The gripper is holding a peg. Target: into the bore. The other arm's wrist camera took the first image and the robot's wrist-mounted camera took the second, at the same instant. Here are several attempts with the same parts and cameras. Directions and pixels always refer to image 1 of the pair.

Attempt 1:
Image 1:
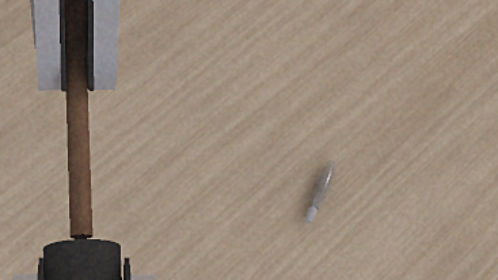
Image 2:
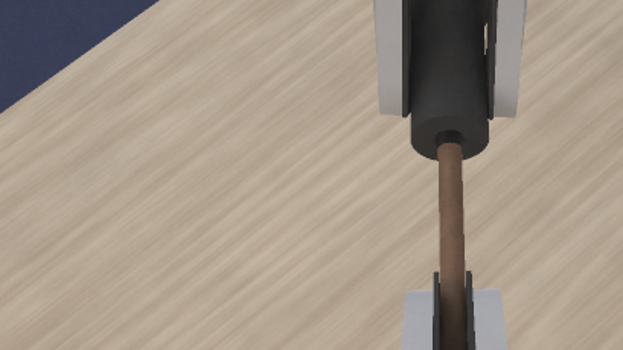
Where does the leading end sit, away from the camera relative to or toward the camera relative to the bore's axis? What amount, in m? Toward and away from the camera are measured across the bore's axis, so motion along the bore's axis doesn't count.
0.0000 m

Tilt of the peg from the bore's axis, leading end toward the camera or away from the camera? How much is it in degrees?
0°

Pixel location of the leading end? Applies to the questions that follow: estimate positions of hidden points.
(81, 236)

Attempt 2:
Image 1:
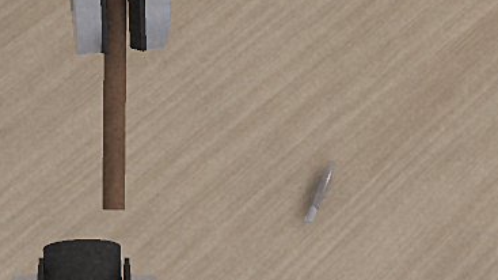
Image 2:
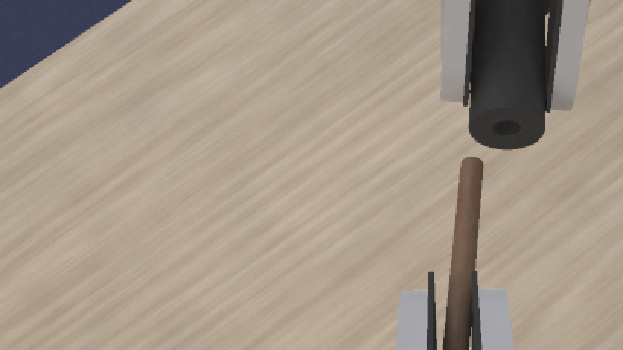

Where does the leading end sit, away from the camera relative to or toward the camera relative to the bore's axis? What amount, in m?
away, 0.0010 m

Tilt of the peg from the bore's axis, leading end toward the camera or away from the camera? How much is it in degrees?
away, 12°

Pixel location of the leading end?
(113, 209)

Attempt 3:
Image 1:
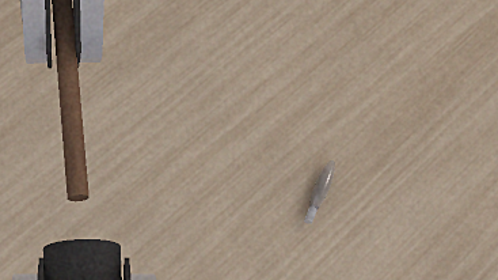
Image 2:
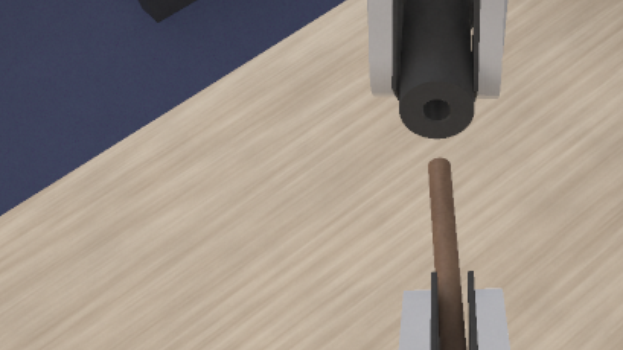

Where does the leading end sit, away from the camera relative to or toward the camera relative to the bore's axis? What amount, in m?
away, 0.0038 m

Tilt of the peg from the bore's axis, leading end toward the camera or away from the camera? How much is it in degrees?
toward, 1°

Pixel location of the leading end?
(78, 198)

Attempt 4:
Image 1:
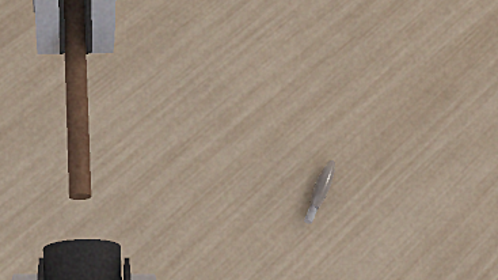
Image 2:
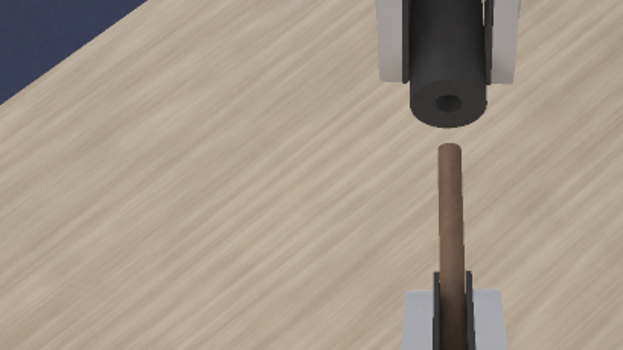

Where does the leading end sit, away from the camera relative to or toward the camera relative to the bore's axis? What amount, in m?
0.0000 m

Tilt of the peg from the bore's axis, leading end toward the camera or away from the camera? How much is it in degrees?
0°

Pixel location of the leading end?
(80, 196)

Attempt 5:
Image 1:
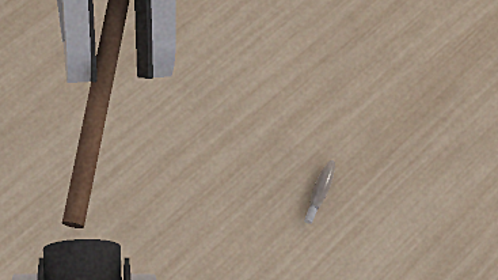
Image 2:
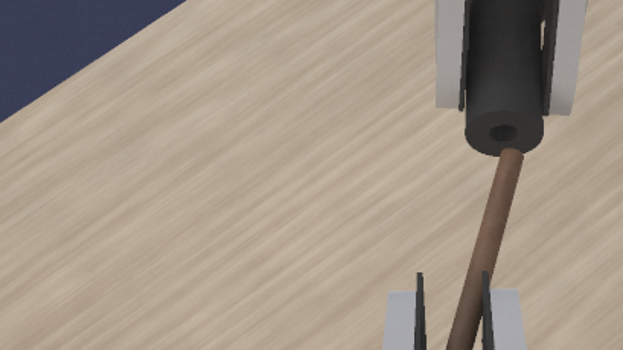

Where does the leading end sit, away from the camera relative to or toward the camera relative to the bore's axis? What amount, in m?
0.0000 m

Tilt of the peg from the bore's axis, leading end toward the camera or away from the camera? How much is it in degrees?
away, 1°

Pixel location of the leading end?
(72, 225)
